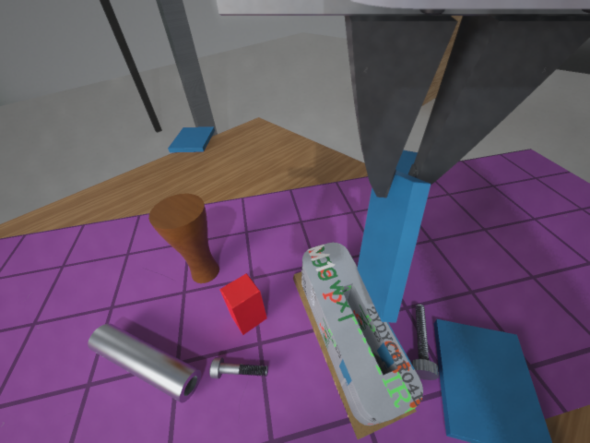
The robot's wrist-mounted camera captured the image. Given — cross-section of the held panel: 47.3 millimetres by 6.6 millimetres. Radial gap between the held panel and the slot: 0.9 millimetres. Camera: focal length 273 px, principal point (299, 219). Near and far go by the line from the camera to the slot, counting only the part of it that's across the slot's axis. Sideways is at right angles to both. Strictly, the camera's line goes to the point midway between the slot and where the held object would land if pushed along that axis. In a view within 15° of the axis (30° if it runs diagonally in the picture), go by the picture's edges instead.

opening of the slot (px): (366, 324)
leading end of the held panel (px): (373, 292)
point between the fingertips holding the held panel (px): (393, 194)
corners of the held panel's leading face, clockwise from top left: (357, 269), (367, 270), (396, 323), (381, 322)
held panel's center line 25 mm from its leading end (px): (382, 248)
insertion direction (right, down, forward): [0.00, 0.64, 0.77]
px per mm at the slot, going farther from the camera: 1.7
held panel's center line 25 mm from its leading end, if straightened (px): (385, 268)
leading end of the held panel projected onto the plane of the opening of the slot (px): (367, 305)
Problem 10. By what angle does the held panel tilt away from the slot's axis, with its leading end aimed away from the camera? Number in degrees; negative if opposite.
-30
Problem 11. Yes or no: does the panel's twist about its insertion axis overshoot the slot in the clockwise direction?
Yes
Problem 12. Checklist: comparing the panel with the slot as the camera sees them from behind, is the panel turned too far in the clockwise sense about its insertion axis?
Yes
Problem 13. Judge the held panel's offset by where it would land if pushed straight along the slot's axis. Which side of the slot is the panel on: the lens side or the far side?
the far side
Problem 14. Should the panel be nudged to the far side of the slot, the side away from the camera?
No
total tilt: 32 degrees
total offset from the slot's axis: 11.1 mm
